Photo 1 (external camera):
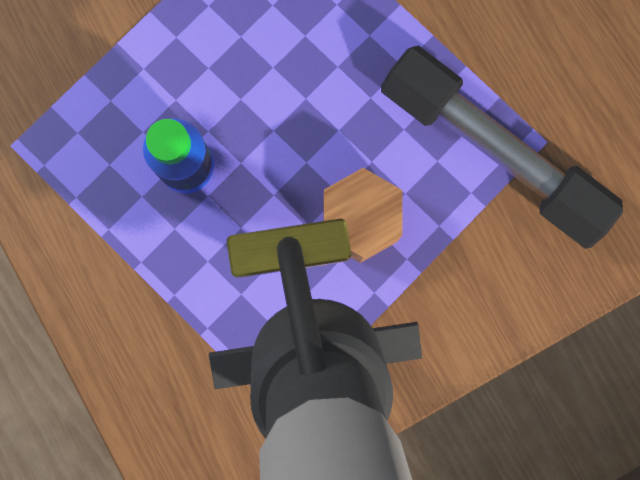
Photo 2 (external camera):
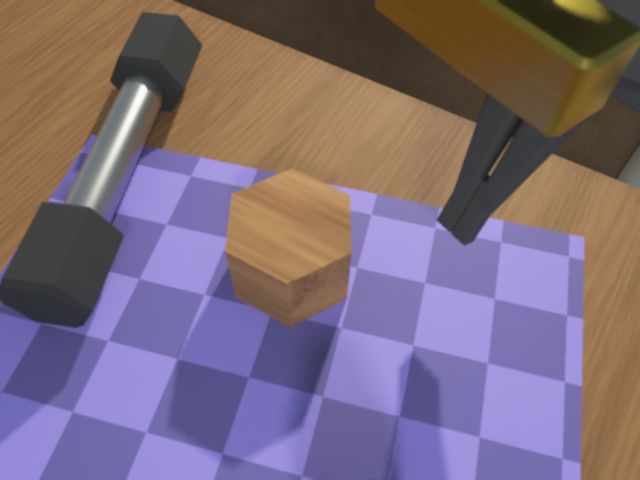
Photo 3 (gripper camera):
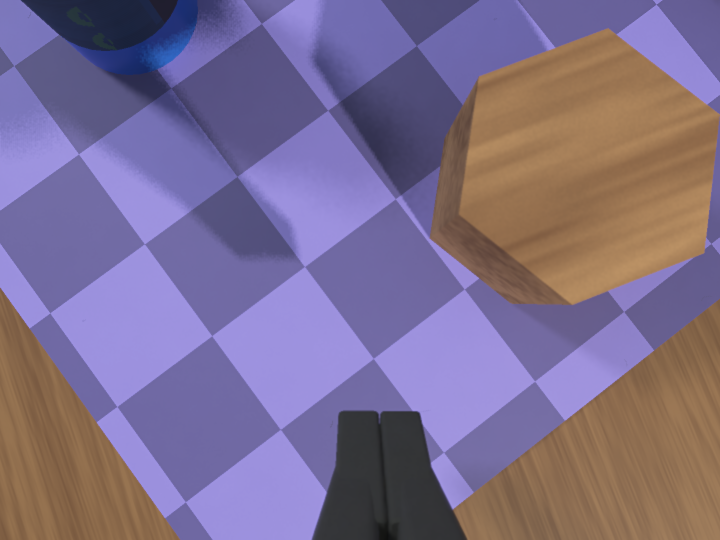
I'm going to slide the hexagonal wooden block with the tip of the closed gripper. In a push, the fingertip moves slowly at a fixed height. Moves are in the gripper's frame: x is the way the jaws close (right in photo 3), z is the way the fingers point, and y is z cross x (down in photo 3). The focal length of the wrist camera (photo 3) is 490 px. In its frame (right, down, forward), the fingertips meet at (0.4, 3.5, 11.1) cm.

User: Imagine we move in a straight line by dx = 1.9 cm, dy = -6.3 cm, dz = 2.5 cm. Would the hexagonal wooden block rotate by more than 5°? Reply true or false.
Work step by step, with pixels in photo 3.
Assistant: The push goes from (379, 424) to (461, 133).
In photo 3, it goes mostly up.
The center of mass is at (552, 186). Projected to the push's height, it's at (580, 170).
The push's line passes left of the center of mass.
Pushing up, left of the center of mass, turns it clockwise.
Answer: true
